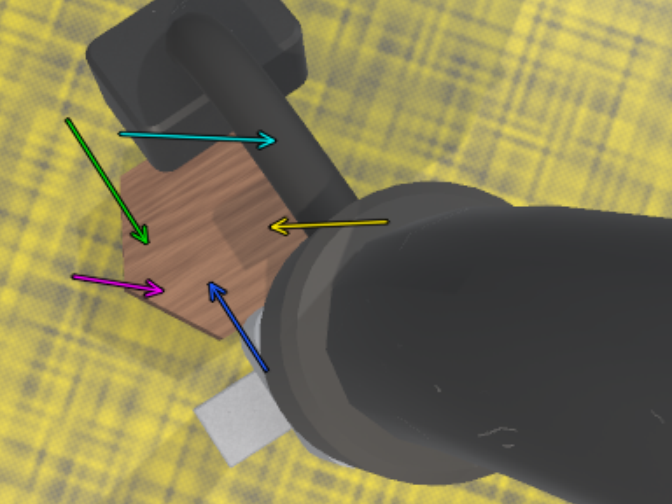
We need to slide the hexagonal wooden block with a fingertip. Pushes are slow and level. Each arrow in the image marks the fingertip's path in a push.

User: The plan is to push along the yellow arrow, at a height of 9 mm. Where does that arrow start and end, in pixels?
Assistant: From (386, 221) to (272, 226)

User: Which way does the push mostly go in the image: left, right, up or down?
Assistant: left

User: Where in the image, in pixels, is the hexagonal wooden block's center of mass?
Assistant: (216, 231)

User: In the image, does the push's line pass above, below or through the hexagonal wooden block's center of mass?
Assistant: Through it

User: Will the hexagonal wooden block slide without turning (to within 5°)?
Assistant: Yes.
